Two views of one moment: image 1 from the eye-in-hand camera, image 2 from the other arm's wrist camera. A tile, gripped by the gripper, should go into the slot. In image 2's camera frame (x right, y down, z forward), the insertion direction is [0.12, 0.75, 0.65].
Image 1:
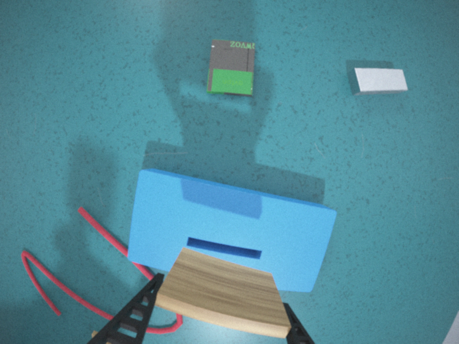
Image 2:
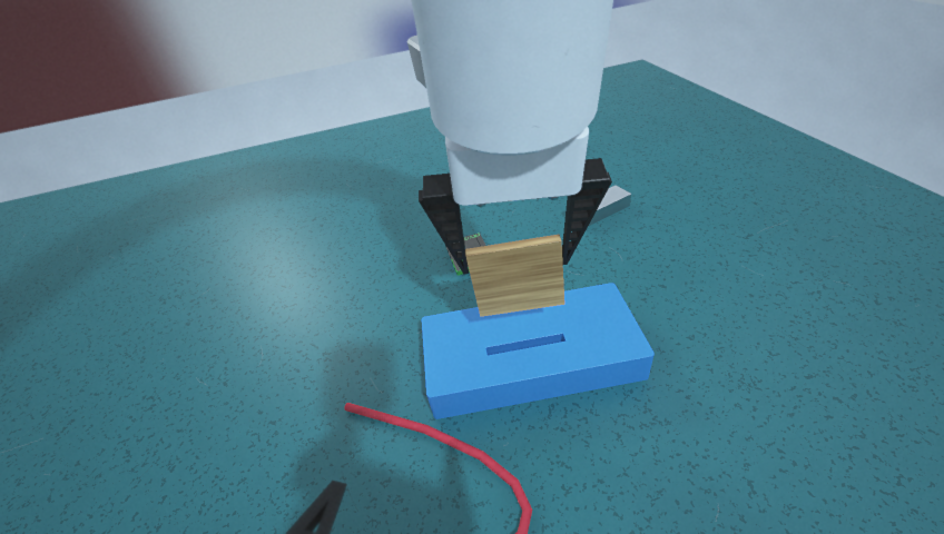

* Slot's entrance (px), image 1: (224, 248)
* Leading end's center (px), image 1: (226, 265)
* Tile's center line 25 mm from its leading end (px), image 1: (225, 286)
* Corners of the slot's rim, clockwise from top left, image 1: (188, 236), (262, 250), (259, 259), (186, 245)
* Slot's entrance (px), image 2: (525, 344)
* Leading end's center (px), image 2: (521, 307)
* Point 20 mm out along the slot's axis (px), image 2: (524, 325)
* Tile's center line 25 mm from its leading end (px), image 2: (517, 279)
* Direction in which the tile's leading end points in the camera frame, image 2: [0.17, 0.74, 0.65]
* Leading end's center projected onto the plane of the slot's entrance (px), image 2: (523, 341)
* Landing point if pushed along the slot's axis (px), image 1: (224, 245)
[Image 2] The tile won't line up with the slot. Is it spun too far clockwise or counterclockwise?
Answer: It's spun 6° too far clockwise.
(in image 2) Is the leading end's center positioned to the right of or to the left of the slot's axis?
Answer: Left
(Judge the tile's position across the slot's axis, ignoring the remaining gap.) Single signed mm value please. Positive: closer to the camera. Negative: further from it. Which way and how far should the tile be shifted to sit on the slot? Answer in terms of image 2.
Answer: 2.6
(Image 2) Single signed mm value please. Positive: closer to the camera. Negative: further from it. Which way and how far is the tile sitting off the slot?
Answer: -2.6
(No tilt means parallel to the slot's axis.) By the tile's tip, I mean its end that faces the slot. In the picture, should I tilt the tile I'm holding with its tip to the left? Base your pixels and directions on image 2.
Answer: Yes
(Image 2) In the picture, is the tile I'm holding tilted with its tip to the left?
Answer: No
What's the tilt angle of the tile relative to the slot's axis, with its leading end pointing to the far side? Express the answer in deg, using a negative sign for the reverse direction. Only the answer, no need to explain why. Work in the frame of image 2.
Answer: 1
